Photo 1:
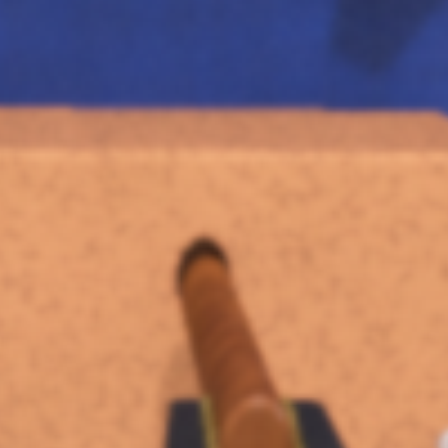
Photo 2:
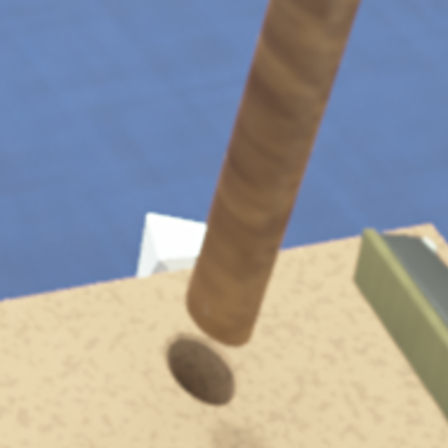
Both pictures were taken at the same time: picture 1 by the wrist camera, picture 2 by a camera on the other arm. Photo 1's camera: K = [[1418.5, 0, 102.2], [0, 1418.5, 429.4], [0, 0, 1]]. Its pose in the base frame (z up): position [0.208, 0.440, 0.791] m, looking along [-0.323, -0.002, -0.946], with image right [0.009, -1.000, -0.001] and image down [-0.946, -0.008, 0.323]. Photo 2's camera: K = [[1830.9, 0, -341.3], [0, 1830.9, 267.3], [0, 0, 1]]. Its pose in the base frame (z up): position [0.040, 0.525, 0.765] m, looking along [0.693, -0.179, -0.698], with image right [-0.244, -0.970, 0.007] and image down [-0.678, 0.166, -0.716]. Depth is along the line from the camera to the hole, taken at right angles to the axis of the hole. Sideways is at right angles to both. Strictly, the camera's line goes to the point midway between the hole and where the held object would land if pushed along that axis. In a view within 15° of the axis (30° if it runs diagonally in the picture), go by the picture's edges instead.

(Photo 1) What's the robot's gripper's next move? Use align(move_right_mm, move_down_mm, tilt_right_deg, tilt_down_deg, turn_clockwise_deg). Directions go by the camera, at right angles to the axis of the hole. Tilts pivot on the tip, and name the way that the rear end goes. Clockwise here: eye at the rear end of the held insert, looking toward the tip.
align(0.1, -0.1, 0, 1, 0)
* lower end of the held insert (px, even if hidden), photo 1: (206, 296)
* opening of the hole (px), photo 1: (203, 280)
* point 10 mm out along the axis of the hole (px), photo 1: (208, 298)
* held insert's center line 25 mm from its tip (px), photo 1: (222, 346)
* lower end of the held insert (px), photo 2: (217, 319)
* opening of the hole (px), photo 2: (201, 368)
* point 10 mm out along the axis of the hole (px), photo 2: (220, 309)
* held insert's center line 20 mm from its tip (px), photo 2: (257, 187)
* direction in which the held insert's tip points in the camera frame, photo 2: [0.00, 0.72, 0.69]
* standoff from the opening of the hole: 8.5 mm
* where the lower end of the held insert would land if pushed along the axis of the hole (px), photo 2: (201, 369)
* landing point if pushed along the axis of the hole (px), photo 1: (202, 281)
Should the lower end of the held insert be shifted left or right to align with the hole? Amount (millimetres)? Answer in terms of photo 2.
0.1 mm right
